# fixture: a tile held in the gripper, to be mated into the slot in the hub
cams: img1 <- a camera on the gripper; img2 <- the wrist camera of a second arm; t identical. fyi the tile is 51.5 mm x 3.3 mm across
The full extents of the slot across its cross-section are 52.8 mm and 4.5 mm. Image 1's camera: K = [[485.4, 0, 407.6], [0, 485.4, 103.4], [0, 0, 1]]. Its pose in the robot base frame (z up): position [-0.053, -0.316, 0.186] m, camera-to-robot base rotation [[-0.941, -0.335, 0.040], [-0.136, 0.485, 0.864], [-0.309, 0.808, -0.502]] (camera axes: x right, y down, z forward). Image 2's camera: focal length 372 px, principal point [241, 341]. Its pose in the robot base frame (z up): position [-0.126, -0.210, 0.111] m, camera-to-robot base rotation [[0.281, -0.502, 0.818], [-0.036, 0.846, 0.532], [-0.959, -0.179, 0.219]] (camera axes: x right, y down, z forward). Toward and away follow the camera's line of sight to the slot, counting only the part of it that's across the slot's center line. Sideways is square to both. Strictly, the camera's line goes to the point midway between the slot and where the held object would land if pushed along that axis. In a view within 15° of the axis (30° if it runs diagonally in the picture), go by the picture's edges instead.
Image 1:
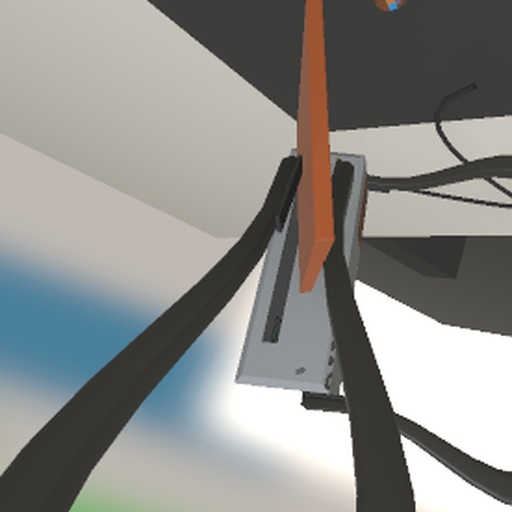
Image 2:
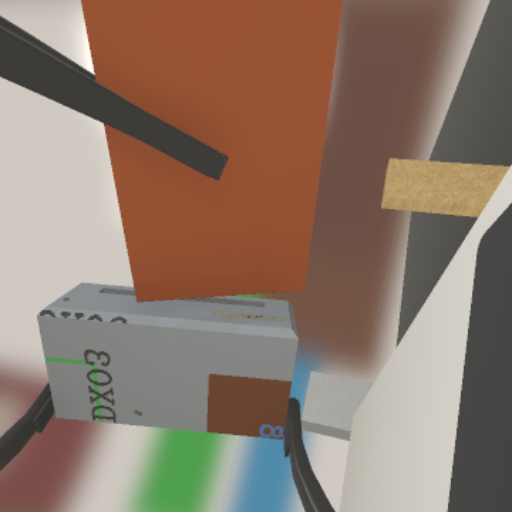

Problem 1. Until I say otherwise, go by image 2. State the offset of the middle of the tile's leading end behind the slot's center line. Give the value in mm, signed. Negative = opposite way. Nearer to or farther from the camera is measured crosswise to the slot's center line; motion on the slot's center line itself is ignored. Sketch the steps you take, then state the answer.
Image 2: leading end at [222, 293], slot at [182, 297]
Image 1: leading end at [303, 207], slot at [289, 249]
Let g be the gap along the axis, d the offset away from image 2's camera, and s the offset to the right in image 2
s ≈ 12.4 mm
In image 2 it looks 1.4 mm out along the axis: 0.94 g + 0.34 d - 0.02 s = 1.4
In image 1 it looks 10.1 mm across the axis (right is positive): -0.83 d + 0.56 s = 10.1
Solving: g = 3.1 mm, d = -3.8 mm
Final answer: -3.8
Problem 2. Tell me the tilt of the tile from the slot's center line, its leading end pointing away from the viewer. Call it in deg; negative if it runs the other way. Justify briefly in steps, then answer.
If it were straight, the tile would be seen about 71° from end-on
It's seen about 60° from end-on
Its back end leans 71 - 60 = 11° toward the viewer, so its leading end points away from the viewer
Final answer: +11
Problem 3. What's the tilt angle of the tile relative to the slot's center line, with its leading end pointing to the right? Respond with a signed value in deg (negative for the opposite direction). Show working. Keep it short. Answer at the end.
Leading end at [222, 293]
50 mm back along its center line: [218, 102]
If it were straight, that would be at [232, 103]
The difference has a component of 15.7 px to the left
At about 4.21 px/mm, that's 15.7 / 4.21 = 3.7 mm
Its back end leans asin(3.7 / 50) = 4° that way, so its leading end points to the right
Final answer: +4
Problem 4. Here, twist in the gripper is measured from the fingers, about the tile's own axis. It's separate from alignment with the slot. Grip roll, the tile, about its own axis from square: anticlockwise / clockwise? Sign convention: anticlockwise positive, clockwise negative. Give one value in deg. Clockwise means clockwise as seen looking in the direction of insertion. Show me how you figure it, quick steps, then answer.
Across its leading end, its midline runs from [137, 299] to [303, 288]
Square in the fingers, that would run from [140, 290] to [306, 297]
So it's rolled about 13° anticlockwise
Final answer: +13
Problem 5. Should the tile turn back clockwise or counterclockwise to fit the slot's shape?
clockwise
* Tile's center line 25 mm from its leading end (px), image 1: [306, 183]
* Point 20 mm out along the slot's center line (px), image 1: [277, 230]
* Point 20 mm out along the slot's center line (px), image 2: [182, 233]
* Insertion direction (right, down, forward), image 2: [-0.07, 0.89, 0.45]
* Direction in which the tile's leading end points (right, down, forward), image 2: [-0.01, 0.79, 0.61]
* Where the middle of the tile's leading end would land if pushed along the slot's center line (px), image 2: [222, 303]
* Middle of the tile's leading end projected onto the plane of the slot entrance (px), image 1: [304, 210]
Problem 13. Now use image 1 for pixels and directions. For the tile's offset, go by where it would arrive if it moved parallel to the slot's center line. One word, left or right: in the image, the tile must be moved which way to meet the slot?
left
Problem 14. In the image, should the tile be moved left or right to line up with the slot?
Left
